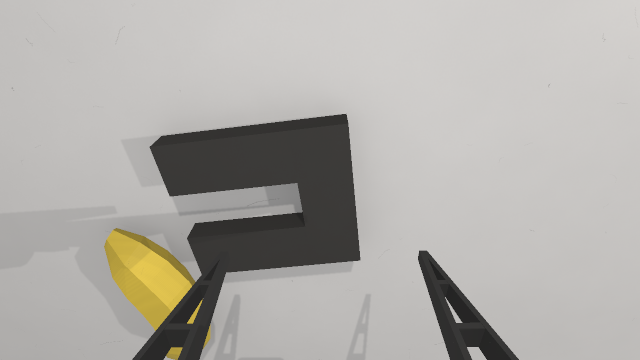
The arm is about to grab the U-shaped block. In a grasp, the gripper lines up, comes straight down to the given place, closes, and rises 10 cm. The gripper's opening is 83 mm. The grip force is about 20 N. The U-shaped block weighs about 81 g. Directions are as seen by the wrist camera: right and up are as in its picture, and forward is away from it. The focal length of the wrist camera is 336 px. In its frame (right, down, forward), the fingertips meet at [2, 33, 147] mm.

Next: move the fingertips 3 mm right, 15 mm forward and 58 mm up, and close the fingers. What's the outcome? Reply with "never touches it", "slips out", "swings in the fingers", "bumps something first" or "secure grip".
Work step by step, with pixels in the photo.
Open fingertips: [243, 129] and [415, 127]
Their height above the table: 9 mm
Way in: a finger hits the U-shaped block at [235, 137].
Answer: bumps something first
